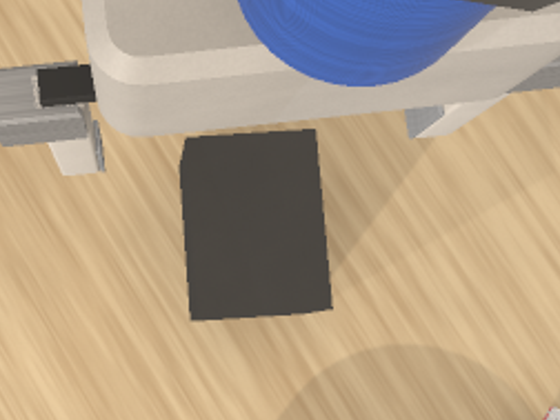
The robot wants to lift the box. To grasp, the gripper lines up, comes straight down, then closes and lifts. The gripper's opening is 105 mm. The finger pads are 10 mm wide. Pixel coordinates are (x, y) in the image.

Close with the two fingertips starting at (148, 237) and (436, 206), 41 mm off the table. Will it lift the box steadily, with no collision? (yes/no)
yes
